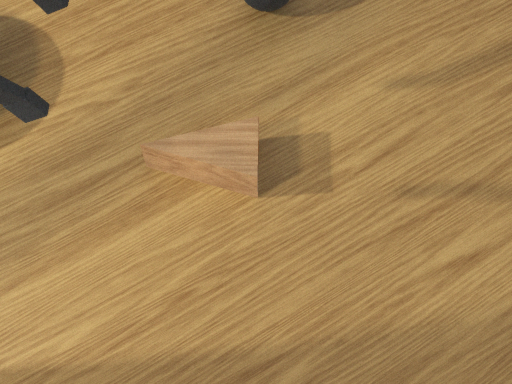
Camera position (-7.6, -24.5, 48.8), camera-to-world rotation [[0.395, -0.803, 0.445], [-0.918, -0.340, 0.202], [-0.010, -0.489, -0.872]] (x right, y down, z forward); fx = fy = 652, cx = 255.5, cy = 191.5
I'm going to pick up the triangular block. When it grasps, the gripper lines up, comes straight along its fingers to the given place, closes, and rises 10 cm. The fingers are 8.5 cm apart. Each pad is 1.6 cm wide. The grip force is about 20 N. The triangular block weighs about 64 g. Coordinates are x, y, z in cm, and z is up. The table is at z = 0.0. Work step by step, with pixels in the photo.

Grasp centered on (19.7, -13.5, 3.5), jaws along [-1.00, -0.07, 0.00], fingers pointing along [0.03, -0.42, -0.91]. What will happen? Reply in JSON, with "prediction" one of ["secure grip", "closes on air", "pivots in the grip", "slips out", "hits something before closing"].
Open fingertips: (253, 191) and (286, 109)
Their height above the table: 3.5 cm
Way in: clear.
The fingers overlap it by 0.4 cm from their tips.
They meet a corner or a slope.
That's too steep for friction to hold.
Answer: {"prediction": "slips out"}
